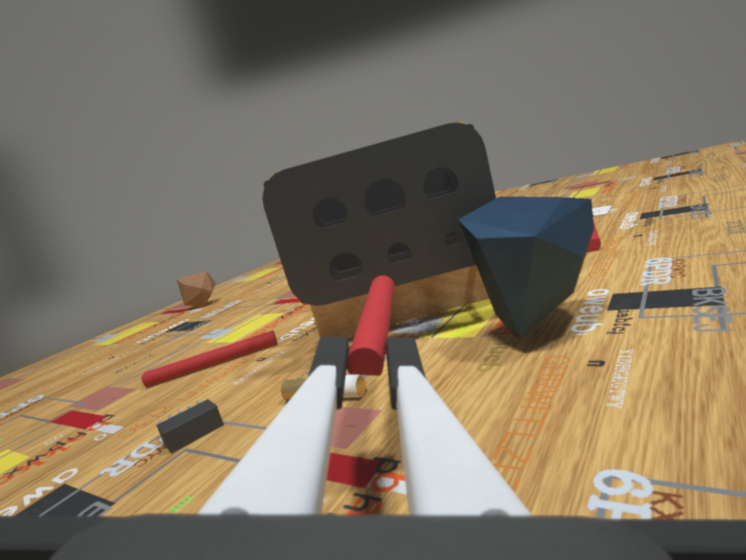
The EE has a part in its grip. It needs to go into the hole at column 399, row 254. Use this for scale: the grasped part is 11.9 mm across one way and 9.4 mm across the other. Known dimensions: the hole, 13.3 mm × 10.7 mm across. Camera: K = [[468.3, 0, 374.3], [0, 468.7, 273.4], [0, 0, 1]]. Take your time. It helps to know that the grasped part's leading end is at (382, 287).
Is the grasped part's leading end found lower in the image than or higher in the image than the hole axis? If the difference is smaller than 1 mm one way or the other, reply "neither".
lower

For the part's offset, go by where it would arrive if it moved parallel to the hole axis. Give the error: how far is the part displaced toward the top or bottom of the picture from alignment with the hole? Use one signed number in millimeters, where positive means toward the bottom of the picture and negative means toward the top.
+13 mm

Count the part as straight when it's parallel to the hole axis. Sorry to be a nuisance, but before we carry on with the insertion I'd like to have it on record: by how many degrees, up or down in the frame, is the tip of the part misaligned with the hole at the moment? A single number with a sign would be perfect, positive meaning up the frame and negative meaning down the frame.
+2°

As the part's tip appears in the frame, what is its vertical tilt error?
Tip tilted up

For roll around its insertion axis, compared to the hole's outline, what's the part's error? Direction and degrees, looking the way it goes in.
Clockwise 16°

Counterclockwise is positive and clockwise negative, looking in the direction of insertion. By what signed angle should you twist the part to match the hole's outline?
+16°

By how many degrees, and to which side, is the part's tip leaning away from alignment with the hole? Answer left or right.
5 degrees, right
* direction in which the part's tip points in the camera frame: [0.08, -0.24, 0.97]

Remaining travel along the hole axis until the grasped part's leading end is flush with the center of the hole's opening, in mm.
Unclear from nearly end-on: about 9 to 36 mm. A look from the side would help.
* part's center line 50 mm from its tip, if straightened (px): (385, 316)
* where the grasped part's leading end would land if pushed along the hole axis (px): (381, 277)
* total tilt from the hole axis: 5°
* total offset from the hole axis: 16 mm
